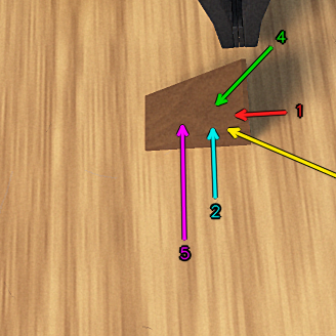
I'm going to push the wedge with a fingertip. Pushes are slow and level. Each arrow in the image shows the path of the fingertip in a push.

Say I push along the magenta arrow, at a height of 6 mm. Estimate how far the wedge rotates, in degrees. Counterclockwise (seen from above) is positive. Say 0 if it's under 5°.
-33
